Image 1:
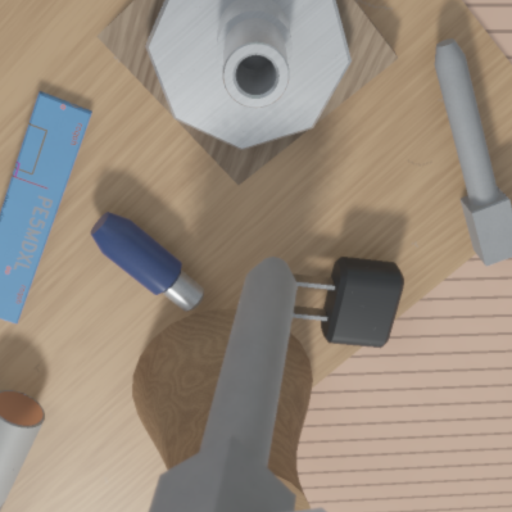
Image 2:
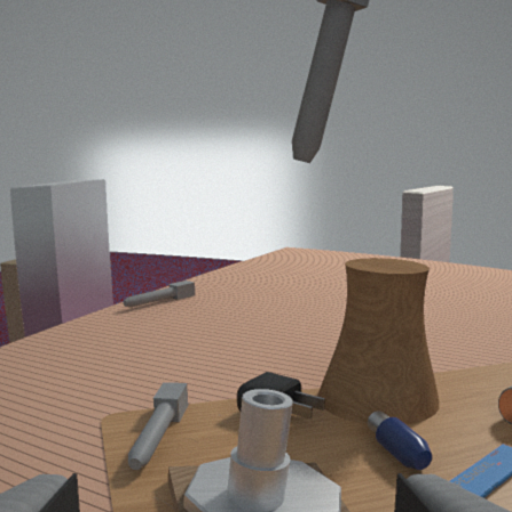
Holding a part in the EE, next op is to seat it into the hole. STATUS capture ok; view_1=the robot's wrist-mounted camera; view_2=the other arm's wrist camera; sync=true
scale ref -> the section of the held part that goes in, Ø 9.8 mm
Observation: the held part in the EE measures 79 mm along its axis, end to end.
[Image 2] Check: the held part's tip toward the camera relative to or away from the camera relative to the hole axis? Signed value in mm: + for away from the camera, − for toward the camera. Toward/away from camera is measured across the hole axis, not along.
10.5

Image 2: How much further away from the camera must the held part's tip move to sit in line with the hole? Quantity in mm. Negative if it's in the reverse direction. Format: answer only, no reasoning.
-10.5

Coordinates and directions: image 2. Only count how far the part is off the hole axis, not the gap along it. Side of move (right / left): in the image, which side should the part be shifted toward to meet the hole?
Left

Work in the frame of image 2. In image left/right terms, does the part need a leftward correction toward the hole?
Yes

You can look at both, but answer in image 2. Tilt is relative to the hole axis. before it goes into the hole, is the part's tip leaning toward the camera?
no

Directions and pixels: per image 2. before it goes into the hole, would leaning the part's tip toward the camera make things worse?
no
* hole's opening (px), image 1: (256, 76)
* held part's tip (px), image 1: (274, 270)
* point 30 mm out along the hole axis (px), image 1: (258, 118)
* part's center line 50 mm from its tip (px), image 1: (234, 452)
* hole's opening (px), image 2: (267, 398)
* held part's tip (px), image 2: (301, 161)
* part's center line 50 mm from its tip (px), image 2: (337, 21)
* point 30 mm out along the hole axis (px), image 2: (277, 314)
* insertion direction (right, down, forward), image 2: [-0.09, 0.94, 0.32]
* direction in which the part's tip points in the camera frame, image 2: [-0.23, 0.90, 0.37]
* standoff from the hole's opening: 80.9 mm
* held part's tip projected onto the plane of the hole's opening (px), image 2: (275, 388)
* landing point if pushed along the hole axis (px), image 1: (263, 114)

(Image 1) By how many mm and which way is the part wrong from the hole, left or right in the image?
1.3 mm right

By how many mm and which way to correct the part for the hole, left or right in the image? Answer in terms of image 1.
1.3 mm left
